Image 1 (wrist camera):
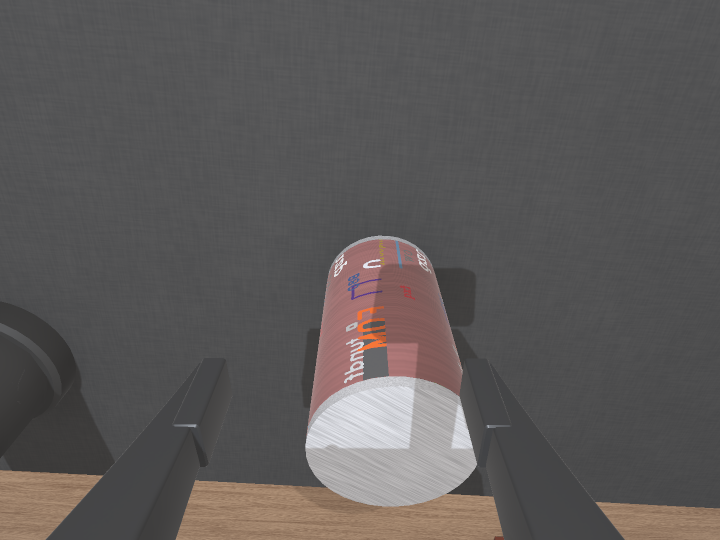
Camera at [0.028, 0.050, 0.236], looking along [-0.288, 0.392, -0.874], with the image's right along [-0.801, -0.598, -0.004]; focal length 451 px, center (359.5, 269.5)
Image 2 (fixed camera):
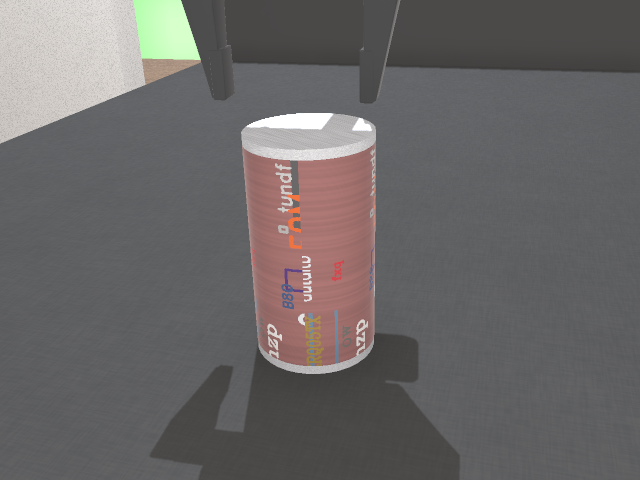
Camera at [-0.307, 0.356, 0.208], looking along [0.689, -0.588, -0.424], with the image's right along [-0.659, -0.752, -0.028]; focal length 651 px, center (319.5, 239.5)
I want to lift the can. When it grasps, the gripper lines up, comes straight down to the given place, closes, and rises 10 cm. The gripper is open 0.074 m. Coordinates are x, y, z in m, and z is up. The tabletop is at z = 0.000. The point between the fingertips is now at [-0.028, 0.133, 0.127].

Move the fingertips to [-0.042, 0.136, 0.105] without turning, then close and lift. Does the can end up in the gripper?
No

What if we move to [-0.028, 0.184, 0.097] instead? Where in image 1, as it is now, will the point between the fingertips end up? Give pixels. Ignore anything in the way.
[277, 400]

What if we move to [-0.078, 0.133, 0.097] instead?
[447, 381]

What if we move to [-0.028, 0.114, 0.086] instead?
[378, 272]
